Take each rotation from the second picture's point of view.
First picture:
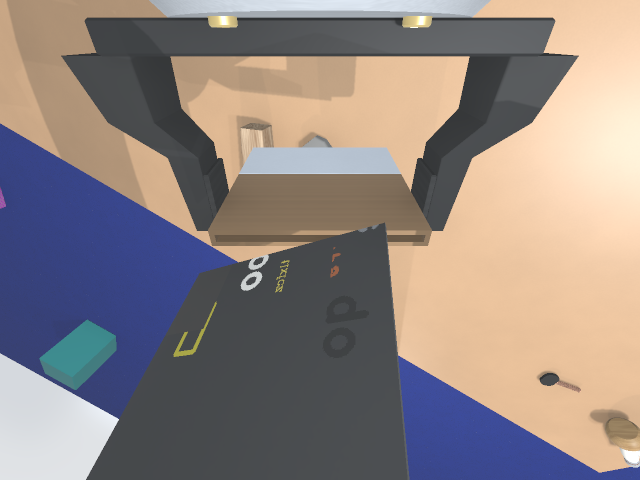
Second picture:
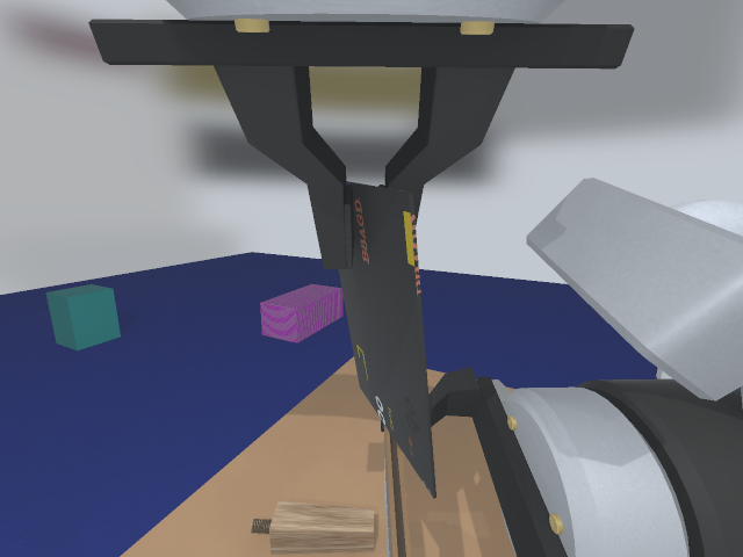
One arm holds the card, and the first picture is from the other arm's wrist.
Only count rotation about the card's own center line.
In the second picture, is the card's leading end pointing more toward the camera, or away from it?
Away
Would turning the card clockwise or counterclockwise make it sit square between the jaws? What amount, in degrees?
24° clockwise
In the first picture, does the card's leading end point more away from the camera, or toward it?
Away
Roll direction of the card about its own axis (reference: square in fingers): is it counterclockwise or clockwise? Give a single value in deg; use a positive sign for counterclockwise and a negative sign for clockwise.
24
